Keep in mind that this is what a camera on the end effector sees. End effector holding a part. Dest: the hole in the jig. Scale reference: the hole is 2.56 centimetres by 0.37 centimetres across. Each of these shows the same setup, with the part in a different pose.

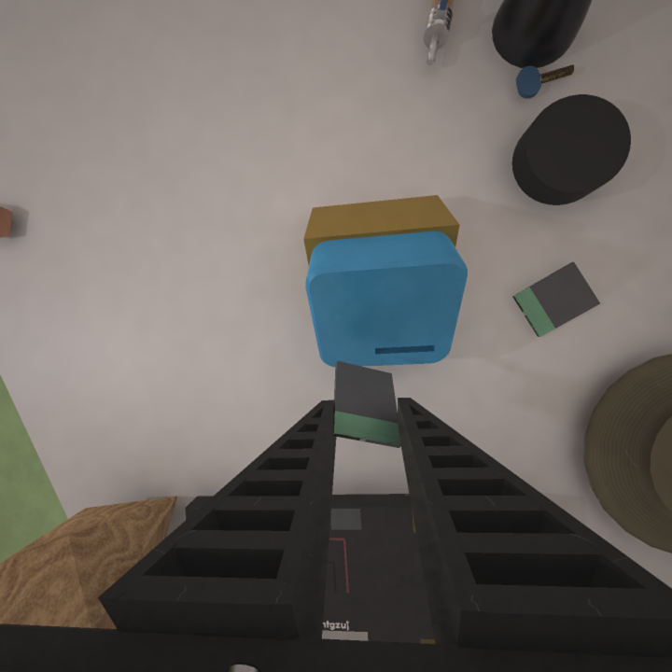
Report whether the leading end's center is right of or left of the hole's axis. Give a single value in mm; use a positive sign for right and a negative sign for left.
-17.9

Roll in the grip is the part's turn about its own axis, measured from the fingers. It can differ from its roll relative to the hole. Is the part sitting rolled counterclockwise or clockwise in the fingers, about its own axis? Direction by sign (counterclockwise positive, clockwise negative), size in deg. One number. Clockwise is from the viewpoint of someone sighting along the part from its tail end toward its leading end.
-23.1

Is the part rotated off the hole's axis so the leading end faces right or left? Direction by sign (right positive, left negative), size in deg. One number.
-0.1

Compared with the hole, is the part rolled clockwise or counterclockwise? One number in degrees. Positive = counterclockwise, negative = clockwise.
-23.1
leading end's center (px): [363, 368]
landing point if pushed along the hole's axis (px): [363, 351]
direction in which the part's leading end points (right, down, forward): [0.03, -0.68, 0.74]
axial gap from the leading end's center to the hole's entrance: 10.0 mm

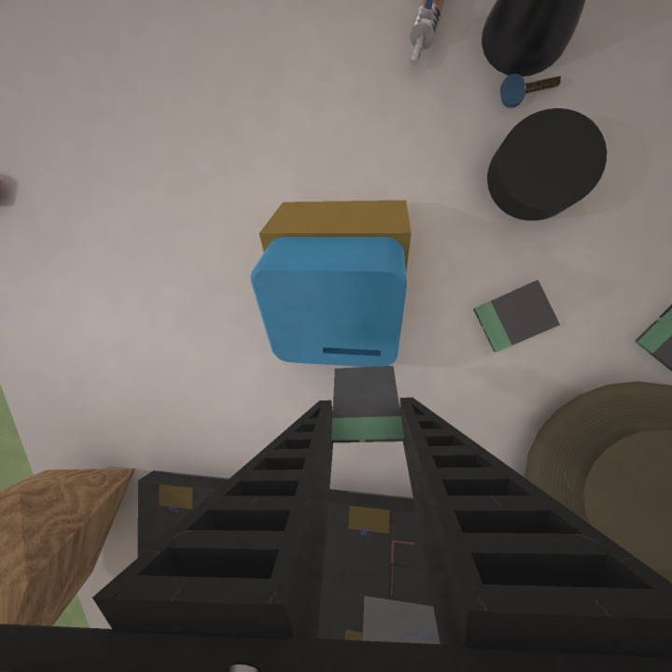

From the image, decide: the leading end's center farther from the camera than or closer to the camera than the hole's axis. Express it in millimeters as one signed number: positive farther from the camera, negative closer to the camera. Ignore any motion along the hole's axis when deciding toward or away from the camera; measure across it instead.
-0.6

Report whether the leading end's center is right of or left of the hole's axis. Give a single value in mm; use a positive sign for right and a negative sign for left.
+5.9

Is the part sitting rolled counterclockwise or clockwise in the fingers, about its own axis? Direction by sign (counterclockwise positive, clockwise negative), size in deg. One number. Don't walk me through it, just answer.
0.0

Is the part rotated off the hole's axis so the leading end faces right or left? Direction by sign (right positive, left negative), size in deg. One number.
-5.2

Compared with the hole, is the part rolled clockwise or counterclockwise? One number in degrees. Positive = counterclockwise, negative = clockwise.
+3.0
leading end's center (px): [363, 368]
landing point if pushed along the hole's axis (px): [365, 352]
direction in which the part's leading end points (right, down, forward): [0.03, -0.68, 0.74]
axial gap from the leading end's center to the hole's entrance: 9.3 mm

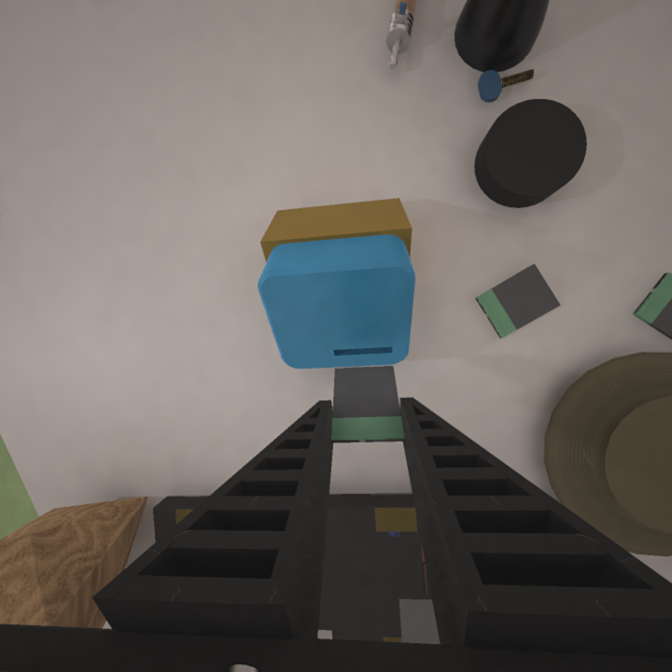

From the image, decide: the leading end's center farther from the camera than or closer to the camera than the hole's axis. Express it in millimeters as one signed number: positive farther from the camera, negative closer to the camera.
0.0

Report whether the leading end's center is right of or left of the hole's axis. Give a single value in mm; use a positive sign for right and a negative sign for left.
0.0

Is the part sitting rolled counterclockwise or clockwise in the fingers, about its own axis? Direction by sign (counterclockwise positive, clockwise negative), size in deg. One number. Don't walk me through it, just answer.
0.0

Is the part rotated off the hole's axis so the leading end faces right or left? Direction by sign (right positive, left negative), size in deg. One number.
0.0

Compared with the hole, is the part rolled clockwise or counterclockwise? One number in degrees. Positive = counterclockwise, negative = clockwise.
0.0
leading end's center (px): [363, 368]
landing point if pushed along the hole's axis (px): [362, 351]
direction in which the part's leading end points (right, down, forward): [0.03, -0.68, 0.74]
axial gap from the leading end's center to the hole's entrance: 10.0 mm

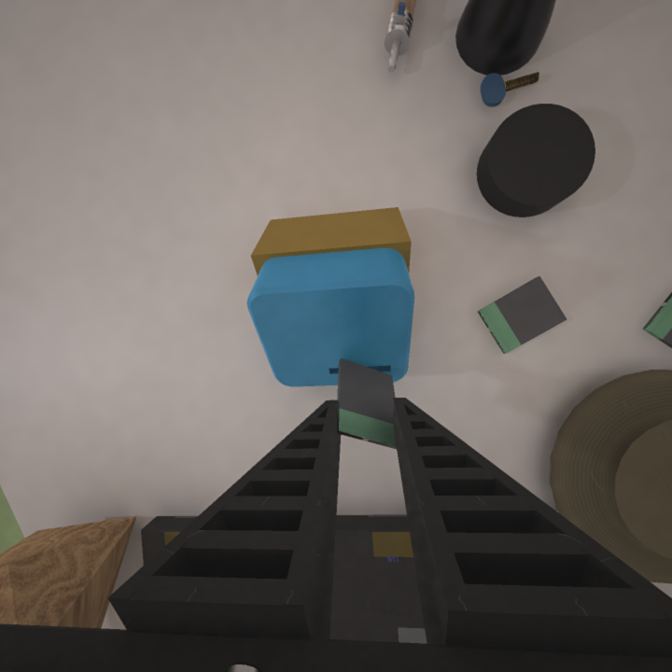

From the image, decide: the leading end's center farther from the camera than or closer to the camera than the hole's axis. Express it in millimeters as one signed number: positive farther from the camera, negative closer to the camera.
-1.0

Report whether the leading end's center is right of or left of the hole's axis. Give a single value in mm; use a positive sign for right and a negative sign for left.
+2.7

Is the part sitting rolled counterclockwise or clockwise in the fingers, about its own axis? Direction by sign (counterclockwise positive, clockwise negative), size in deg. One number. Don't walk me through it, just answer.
-30.9

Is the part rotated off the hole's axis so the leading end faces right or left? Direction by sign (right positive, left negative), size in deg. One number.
0.0

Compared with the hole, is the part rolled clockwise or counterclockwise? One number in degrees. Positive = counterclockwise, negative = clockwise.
-30.9
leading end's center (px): [365, 368]
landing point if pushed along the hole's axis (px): [365, 368]
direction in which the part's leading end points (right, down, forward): [0.03, -0.68, 0.74]
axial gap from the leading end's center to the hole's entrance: 0.2 mm

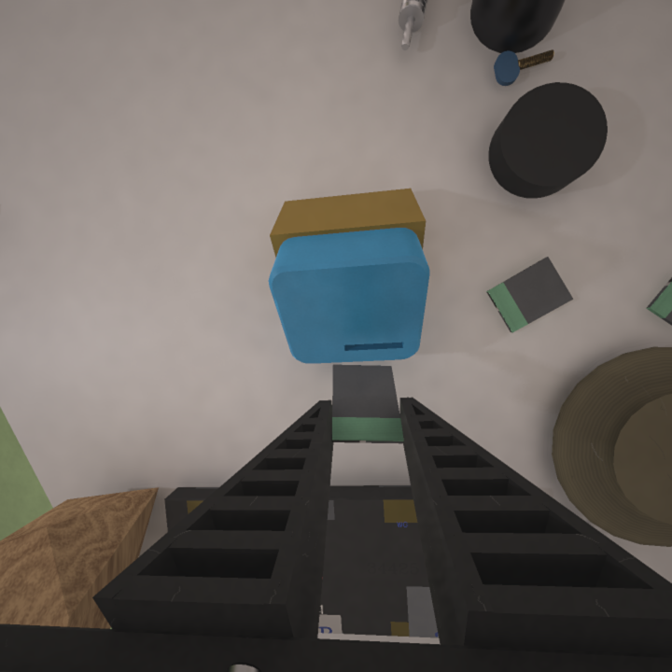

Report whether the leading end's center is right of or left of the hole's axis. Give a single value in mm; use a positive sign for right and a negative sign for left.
-5.3

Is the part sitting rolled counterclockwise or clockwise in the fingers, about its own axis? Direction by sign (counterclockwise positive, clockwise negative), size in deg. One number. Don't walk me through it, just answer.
-8.3

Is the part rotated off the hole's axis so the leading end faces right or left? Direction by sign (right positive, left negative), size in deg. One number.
-1.8

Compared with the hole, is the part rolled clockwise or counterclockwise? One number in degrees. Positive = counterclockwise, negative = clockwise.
-8.3
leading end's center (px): [362, 366]
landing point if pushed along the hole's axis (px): [361, 347]
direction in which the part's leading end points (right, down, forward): [0.00, -0.72, 0.70]
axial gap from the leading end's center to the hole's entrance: 10.9 mm

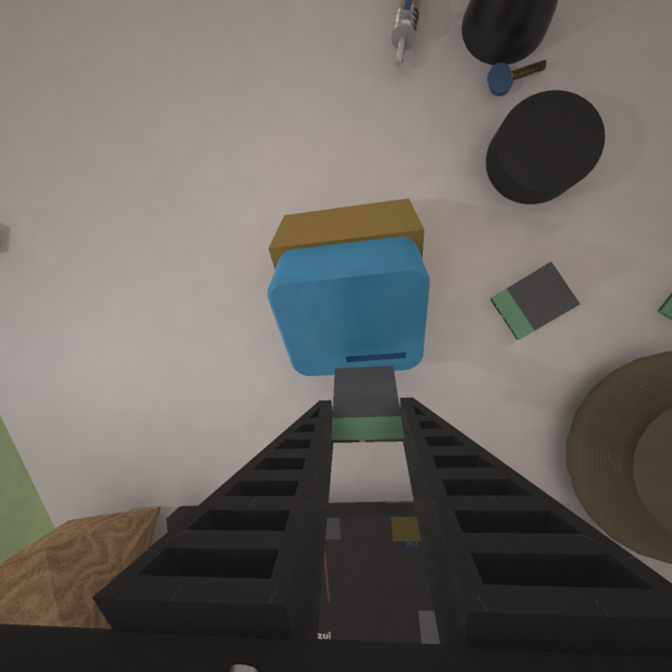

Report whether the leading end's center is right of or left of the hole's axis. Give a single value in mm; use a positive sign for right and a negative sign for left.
-5.3

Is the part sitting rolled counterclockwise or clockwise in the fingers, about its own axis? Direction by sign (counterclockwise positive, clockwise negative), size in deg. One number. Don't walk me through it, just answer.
0.0

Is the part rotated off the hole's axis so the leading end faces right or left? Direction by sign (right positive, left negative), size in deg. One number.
0.0

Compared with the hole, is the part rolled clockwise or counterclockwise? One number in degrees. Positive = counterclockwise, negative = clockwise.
-1.8
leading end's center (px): [363, 368]
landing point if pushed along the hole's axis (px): [363, 357]
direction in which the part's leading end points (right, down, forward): [0.03, -0.68, 0.74]
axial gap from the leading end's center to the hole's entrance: 6.0 mm

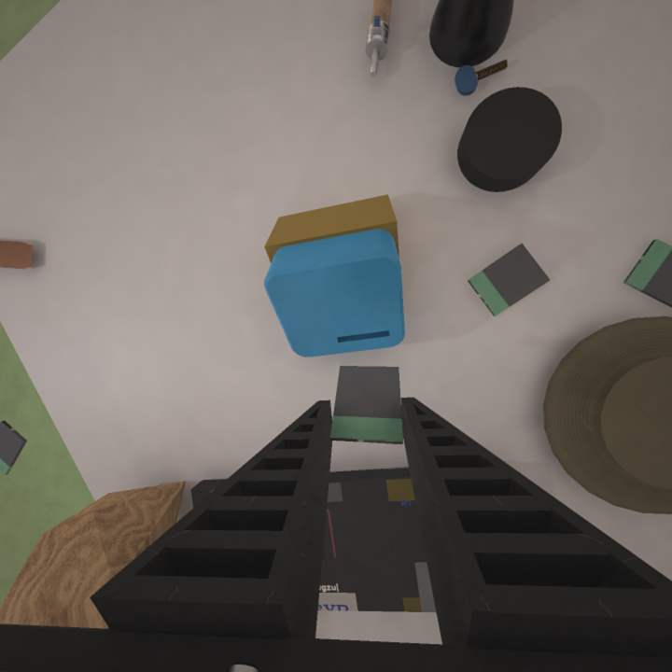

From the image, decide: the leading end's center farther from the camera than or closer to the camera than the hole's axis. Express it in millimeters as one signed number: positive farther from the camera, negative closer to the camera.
-4.8

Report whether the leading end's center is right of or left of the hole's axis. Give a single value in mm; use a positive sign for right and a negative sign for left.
+1.8

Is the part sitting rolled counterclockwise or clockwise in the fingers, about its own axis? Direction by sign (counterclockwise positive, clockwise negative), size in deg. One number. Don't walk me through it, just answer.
0.0

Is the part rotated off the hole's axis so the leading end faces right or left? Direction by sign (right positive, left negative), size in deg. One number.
+4.8

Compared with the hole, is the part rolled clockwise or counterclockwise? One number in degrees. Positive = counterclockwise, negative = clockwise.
-5.6
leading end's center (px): [369, 367]
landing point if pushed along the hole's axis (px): [366, 329]
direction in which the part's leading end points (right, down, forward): [0.11, -0.69, 0.71]
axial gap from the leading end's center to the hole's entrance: 24.3 mm

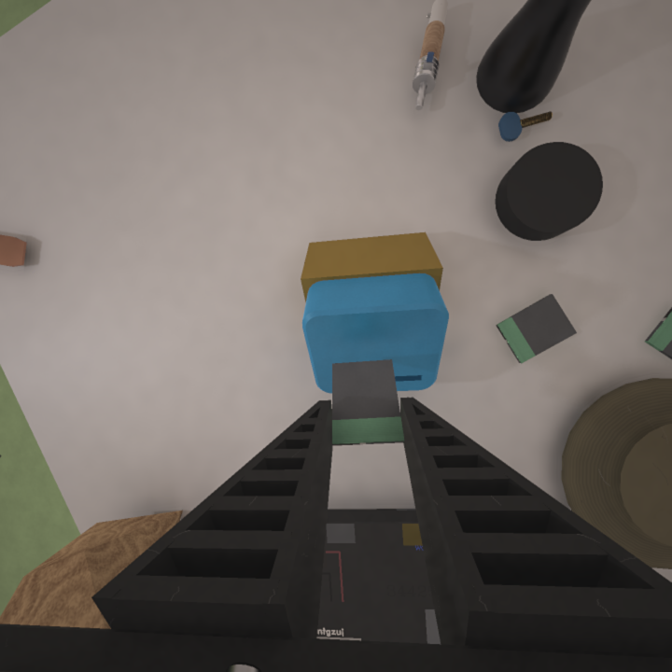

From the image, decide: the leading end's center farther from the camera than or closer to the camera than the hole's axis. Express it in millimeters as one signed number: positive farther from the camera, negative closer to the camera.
-22.4

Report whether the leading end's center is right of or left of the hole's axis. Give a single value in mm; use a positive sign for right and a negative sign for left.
-13.1

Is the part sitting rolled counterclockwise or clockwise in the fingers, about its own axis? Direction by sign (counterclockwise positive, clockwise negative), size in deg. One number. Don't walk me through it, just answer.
-0.1

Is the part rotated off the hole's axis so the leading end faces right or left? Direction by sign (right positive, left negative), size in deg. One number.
-0.7

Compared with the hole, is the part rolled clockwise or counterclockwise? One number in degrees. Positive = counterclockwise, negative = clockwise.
0.0
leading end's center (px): [361, 362]
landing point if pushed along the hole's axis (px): [361, 348]
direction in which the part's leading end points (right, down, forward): [-0.01, -0.80, 0.60]
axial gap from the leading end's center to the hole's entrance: 8.4 mm
